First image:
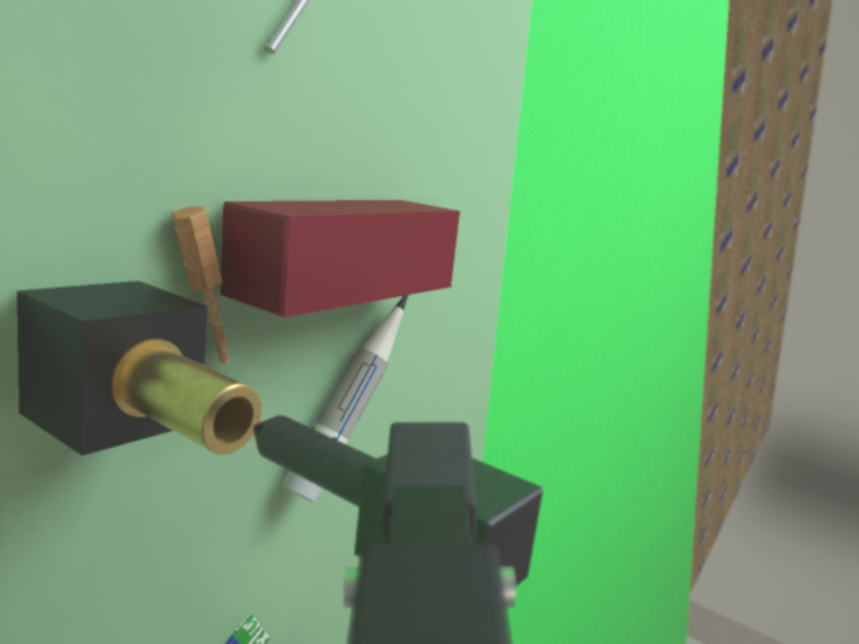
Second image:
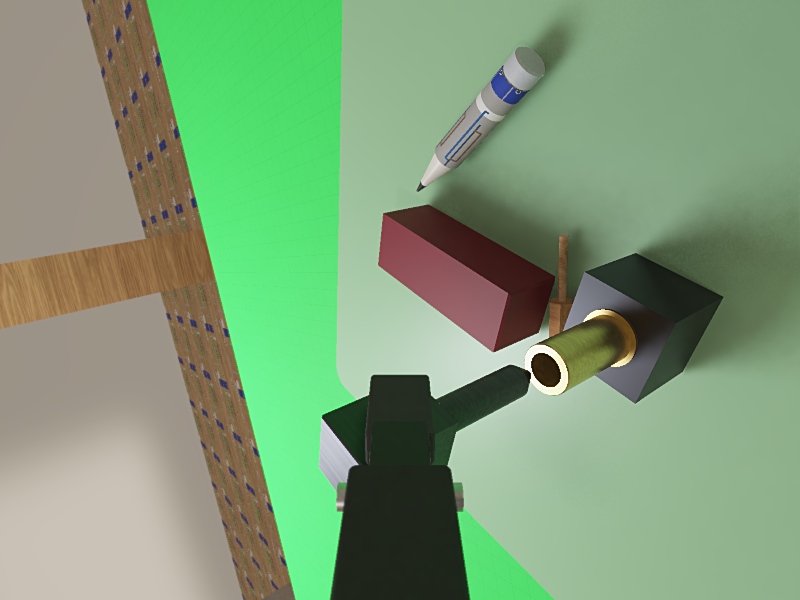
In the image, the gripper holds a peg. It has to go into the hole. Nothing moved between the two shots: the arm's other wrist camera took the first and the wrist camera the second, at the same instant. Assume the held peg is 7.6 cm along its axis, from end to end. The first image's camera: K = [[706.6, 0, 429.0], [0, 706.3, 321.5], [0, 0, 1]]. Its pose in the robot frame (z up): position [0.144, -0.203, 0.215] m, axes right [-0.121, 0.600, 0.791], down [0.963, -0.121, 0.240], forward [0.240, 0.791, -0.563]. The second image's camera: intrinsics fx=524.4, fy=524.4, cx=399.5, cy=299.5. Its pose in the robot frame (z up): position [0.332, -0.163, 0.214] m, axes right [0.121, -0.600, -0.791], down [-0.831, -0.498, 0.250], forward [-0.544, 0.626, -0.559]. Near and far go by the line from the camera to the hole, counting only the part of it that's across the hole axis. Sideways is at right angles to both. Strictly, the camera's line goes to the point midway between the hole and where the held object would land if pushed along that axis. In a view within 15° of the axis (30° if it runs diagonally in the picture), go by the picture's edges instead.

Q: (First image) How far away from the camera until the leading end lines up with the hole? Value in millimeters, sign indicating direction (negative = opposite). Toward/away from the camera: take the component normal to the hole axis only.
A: -1.4

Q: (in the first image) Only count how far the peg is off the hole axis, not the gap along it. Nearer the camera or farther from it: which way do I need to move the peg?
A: Nearer the camera.

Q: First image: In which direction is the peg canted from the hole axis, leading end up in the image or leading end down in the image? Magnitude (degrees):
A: 0°

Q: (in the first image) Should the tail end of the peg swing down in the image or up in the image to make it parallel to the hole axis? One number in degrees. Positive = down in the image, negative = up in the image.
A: 0
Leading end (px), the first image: x=257, y=428
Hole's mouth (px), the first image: x=233, y=420
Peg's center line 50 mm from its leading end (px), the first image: x=408, y=502
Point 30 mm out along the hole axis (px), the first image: x=314, y=460
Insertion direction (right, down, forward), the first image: [-0.79, -0.24, 0.56]
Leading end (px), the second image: x=528, y=374
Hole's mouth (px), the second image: x=545, y=370
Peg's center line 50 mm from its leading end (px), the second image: x=415, y=430
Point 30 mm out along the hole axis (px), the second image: x=485, y=400
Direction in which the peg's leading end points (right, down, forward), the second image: [0.79, -0.25, 0.56]
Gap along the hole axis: 7.3 mm
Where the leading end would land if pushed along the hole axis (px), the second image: x=542, y=367
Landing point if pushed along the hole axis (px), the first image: x=238, y=419

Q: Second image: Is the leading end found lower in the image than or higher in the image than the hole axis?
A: Higher

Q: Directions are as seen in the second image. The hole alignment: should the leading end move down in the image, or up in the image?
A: Down
